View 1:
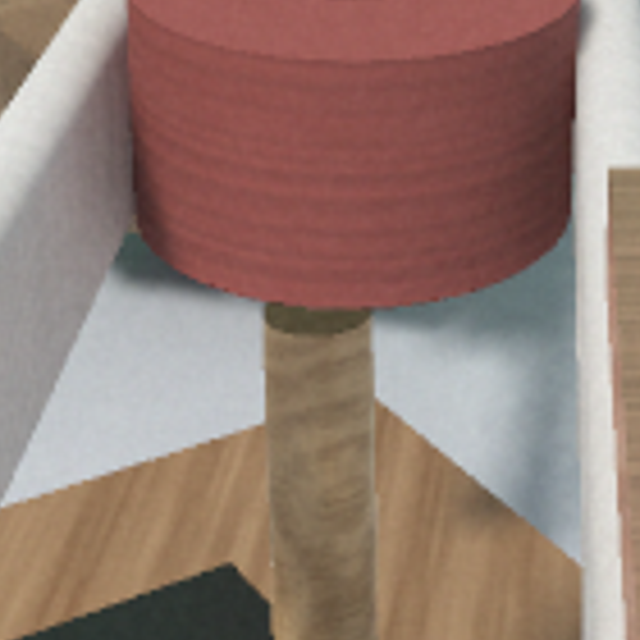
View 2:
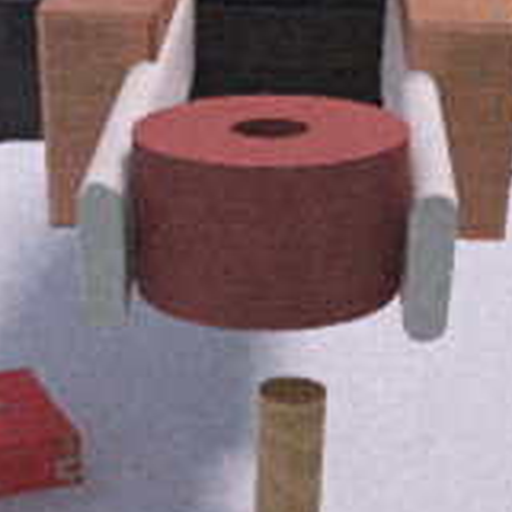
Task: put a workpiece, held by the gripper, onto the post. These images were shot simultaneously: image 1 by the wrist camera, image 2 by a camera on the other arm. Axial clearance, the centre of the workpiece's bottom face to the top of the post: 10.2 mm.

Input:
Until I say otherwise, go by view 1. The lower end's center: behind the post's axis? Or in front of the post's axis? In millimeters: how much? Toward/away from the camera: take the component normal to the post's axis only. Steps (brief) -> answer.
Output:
View 1: lower end at [354, 205], post at [317, 310]
View 2: lower end at [268, 285], post at [292, 389]
Let g be the gap along the axis, d the offset away from view 1's camera, and s the offset to the right in view 1
s ≈ 2.7 mm
In view 1 it looks 6.9 mm out along the axis: 0.89 g + 0.46 d = 6.9
In view 2 it looks 11.1 mm out along the axis: 0.91 g - 0.4 d - 0.04 s = 11.1
Solving: g = 10.2 mm, d = -4.8 mm
Answer: 4.8 mm in front
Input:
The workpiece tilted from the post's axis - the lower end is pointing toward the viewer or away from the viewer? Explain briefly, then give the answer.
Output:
Lower end at [354, 205]
10 mm back along its center line: [355, 69]
If it were straight, that would be at [352, 67]
The difference has a component of 1.7 px toward the viewer
At about 5.29 px/mm, that's 1.7 / 5.29 = 0.3 mm
Its tail end leans asin(0.3 / 10) = 2° that way, so its lower end points away from the viewer
Answer: Away
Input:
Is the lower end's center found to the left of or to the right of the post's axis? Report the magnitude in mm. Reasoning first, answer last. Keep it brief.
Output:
Lower end at [354, 205], post at [317, 310]
Gap along the axis ≈ 10.2 mm
Pushed straight on, it lands at [357, 340]
Its miss has a component of 39.2 px to the right
Scale that way ≈ 14.28 px/mm
Offset = 39.2 / 14.28 = 2.7 mm
Answer: 2.7 mm right
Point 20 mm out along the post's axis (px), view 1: [310, 47]
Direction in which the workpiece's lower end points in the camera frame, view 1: [-0.04, 0.94, 0.34]
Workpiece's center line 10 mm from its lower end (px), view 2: [269, 193]
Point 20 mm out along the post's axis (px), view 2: [300, 210]
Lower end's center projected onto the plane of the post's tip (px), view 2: [265, 372]
